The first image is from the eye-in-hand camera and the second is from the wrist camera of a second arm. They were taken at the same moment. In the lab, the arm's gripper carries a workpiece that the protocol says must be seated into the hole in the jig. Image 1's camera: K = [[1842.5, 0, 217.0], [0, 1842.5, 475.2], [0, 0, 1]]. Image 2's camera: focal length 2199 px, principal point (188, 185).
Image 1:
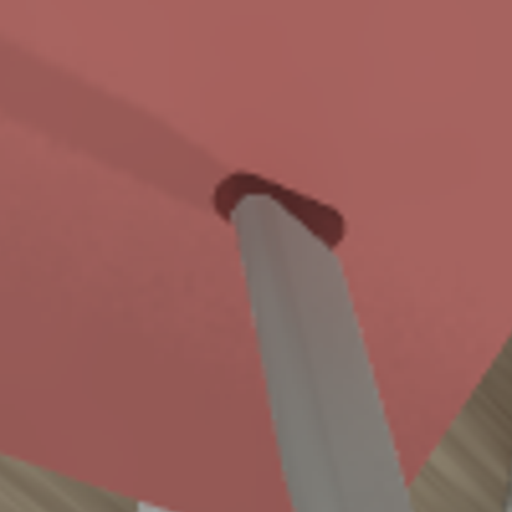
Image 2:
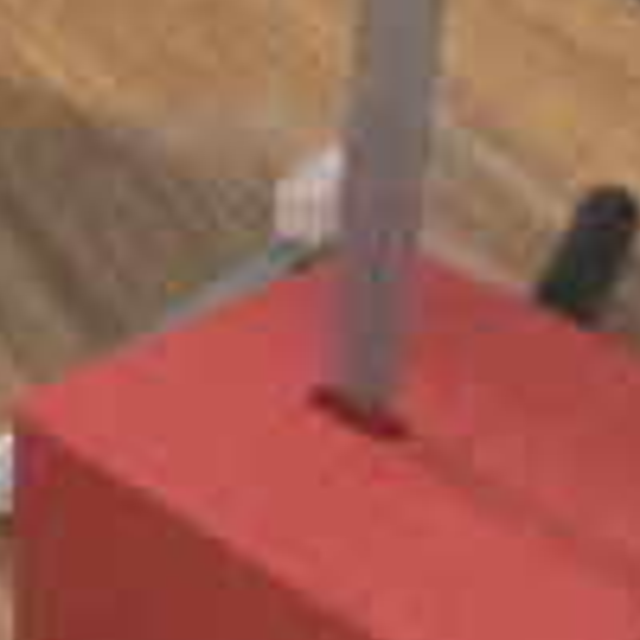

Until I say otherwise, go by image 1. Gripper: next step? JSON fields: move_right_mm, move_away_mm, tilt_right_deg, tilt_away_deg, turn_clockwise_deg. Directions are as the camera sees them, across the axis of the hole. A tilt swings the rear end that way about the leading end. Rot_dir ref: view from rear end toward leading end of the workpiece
{"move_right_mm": 0.0, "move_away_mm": 0.0, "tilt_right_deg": 2, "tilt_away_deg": 2, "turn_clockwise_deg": -17}
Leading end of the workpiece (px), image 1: (283, 225)
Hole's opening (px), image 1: (279, 214)
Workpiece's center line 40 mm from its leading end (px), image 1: (331, 419)
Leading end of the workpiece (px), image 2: (357, 396)
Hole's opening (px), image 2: (356, 413)
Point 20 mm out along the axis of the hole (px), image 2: (365, 277)
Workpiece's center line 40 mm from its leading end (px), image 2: (388, 116)
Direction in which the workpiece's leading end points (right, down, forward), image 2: [-0.06, 0.89, 0.46]
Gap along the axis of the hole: 2.7 mm
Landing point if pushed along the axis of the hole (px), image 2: (356, 413)
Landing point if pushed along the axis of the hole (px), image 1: (280, 214)

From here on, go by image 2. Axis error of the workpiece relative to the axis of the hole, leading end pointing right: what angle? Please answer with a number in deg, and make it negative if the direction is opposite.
-2.1

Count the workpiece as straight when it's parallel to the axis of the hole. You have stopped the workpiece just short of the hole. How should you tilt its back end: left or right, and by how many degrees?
Left, 2.1°
